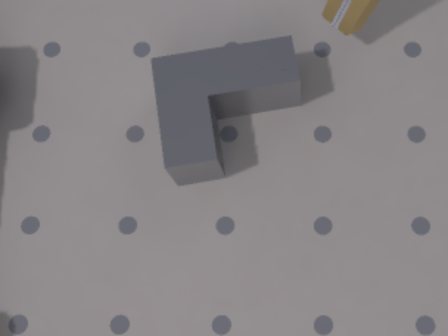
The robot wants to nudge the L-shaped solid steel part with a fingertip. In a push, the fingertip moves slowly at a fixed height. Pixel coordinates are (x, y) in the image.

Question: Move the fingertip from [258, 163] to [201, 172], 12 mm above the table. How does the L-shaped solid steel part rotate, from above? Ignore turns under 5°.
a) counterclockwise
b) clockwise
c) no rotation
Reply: b
